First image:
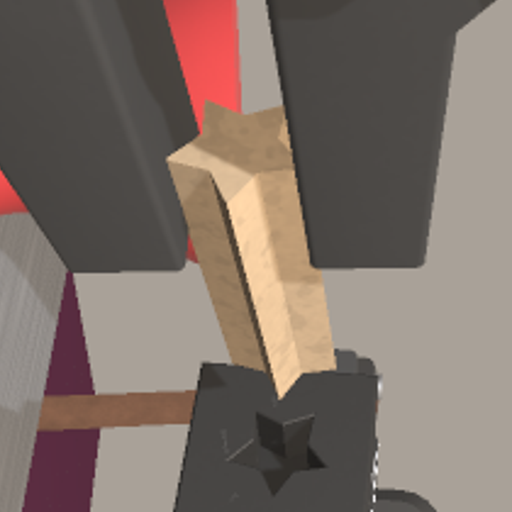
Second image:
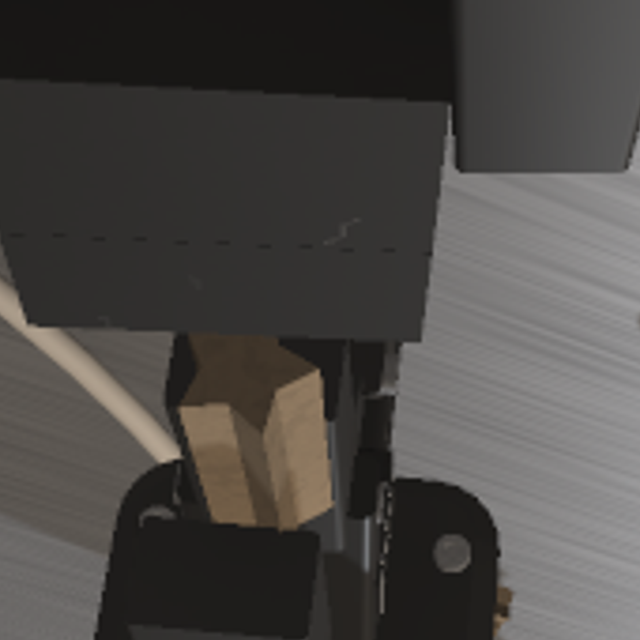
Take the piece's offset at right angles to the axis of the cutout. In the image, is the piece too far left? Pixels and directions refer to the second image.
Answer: Yes
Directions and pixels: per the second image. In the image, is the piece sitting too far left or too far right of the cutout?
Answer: Left
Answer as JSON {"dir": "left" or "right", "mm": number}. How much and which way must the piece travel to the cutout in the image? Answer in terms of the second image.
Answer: {"dir": "right", "mm": 0.7}
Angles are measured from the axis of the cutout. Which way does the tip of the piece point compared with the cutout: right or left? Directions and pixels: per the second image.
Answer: Left
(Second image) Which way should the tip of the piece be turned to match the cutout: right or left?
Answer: Right
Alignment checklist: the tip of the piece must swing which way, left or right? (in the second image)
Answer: right
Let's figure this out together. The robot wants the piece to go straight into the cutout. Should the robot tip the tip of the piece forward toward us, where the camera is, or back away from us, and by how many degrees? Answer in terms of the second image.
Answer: Back away from us, 3 degrees.
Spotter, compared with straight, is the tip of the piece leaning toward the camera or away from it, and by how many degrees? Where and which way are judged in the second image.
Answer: Toward the camera, 3°
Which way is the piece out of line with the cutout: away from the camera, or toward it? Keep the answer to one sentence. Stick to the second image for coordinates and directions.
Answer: It is out of line toward the camera.
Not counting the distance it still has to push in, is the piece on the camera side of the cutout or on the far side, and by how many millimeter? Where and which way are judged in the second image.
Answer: On the camera side, 1.7 mm.
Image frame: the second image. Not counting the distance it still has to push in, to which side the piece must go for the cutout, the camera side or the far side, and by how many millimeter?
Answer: To the far side, 1.7 mm.
